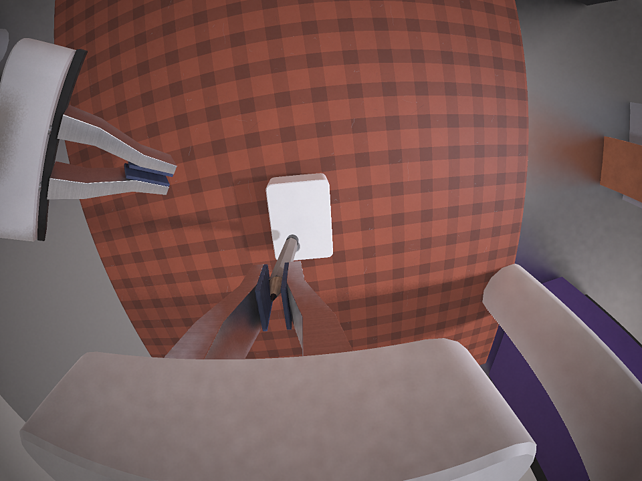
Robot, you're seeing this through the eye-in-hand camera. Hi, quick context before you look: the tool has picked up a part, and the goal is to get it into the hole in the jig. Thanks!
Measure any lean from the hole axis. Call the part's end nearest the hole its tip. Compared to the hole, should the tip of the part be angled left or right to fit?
Left.
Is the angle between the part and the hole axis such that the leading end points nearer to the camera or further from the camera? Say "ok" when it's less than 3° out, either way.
further
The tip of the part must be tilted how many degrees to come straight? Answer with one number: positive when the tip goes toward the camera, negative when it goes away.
+10°
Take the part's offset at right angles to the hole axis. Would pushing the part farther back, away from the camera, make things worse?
No
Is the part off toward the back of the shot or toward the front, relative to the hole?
Toward the front
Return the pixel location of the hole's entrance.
[292, 246]
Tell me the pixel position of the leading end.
[292, 240]
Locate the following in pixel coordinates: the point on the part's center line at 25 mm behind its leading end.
[289, 248]
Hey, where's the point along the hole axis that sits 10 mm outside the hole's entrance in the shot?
[292, 251]
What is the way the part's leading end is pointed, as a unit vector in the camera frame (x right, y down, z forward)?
[0.00, -0.23, 0.97]
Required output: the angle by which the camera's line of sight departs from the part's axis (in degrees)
15
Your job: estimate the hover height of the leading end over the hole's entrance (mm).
12.9
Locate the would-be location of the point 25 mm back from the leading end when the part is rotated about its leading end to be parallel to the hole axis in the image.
[291, 253]
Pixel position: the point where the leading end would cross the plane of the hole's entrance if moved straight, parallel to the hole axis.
[292, 234]
